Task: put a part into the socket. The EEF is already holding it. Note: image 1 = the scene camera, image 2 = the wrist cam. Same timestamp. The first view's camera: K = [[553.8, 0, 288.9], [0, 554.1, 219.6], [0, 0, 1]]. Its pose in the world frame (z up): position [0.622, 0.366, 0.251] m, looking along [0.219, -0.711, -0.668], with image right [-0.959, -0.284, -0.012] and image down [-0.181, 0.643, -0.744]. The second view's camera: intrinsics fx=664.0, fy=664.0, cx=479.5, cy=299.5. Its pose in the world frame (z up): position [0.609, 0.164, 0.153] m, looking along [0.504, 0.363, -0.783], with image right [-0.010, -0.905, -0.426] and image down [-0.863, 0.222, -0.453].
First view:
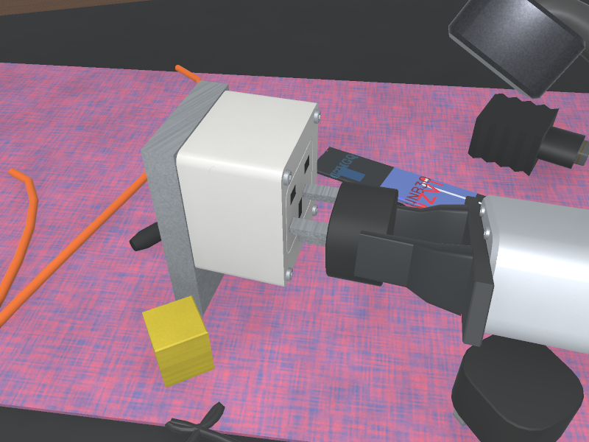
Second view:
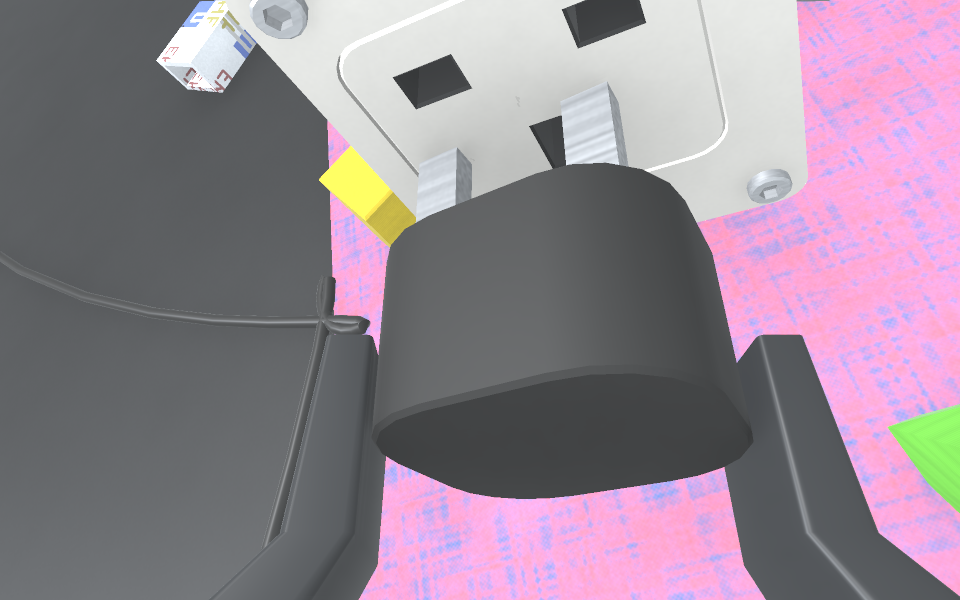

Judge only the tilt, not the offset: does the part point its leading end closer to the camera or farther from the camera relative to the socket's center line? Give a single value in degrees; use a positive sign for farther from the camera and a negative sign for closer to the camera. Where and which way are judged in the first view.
0.8

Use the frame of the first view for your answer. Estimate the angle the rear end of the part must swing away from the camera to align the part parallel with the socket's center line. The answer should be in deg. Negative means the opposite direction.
0.8

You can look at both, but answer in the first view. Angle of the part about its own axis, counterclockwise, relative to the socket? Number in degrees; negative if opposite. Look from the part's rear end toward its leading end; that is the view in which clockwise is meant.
5.7
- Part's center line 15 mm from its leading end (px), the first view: [330, 227]
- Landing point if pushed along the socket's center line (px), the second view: [544, 170]
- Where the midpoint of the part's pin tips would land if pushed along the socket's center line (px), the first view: [297, 221]
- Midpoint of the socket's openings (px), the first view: [300, 196]
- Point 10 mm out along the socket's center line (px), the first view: [321, 200]
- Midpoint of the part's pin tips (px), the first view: [298, 222]

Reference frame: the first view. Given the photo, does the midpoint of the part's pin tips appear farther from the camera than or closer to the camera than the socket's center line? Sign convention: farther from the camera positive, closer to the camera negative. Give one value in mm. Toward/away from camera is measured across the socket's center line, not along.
5

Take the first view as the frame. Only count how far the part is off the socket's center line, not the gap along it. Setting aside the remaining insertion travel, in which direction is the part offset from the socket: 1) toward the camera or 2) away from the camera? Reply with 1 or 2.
2
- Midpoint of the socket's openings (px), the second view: [542, 105]

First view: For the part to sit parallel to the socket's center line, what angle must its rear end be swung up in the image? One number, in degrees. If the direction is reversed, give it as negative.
-0.9

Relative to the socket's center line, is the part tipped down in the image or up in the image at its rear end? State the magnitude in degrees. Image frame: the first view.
0.9 degrees up
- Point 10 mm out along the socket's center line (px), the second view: [547, 164]
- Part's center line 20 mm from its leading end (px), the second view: [552, 288]
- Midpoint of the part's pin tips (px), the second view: [544, 172]
